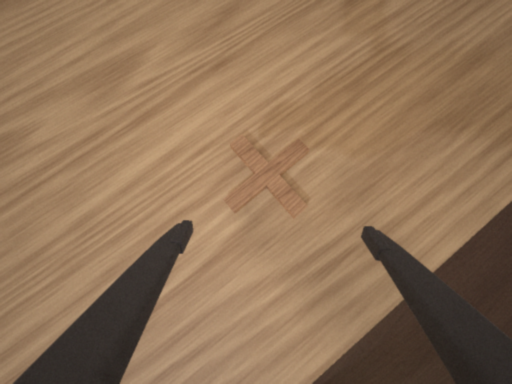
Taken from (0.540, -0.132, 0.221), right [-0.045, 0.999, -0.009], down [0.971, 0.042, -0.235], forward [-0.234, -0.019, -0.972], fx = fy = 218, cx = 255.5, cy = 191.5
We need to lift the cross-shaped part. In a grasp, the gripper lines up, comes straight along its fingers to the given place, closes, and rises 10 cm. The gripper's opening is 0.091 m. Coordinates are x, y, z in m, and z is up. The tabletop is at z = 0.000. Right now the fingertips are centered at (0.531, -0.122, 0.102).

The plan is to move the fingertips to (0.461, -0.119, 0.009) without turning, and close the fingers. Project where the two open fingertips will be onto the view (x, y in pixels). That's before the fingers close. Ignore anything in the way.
(230, 165) and (318, 168)

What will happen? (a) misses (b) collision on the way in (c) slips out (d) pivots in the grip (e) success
c
